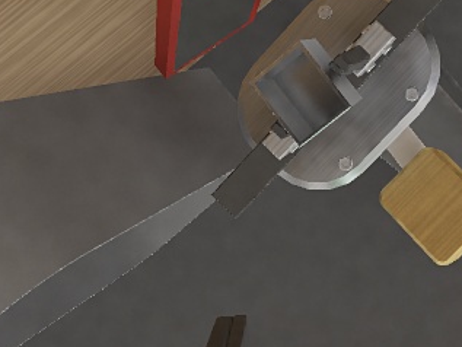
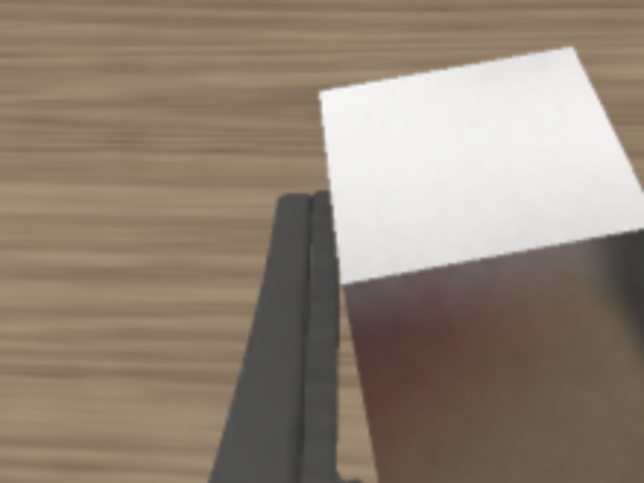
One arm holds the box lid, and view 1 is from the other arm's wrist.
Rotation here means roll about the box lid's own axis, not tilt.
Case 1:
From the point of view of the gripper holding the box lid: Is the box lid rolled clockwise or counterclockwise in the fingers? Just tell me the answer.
counterclockwise

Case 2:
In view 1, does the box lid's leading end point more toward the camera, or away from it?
toward
